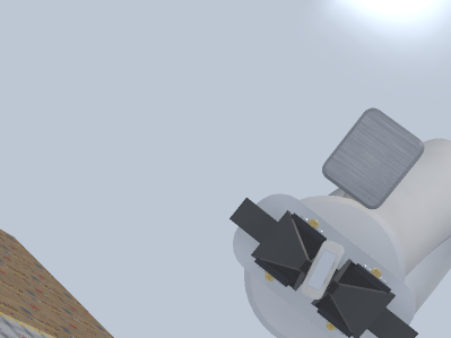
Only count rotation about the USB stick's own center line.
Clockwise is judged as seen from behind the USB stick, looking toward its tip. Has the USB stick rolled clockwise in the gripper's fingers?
yes
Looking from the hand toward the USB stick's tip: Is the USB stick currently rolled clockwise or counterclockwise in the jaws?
clockwise
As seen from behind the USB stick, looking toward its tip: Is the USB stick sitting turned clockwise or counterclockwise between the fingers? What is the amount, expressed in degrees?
14° clockwise
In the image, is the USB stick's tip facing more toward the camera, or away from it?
toward
